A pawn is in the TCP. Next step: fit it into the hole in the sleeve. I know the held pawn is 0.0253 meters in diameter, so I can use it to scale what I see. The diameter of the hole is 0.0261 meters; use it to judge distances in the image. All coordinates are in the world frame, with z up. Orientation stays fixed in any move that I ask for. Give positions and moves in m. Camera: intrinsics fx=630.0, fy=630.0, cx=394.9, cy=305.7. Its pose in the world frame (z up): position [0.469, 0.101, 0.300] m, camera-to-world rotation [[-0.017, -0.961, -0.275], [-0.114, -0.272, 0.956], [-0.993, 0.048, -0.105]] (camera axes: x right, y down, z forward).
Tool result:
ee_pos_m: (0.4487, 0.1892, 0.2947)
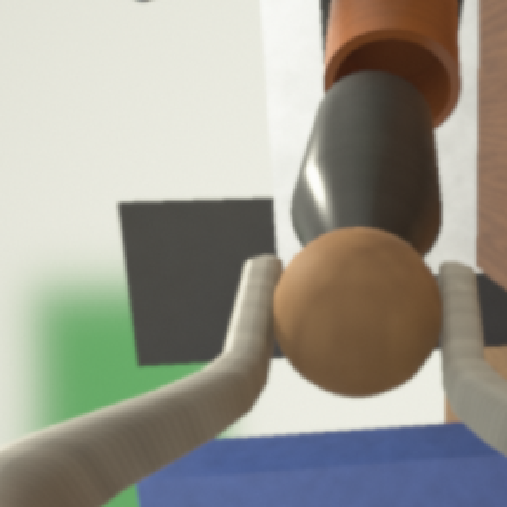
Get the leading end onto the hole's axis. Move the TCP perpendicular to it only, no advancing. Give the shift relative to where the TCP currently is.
(-0.0005, -0.0001, -0.0035)

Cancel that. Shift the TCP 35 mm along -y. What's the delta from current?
(0.0000, -0.0350, 0.0000)
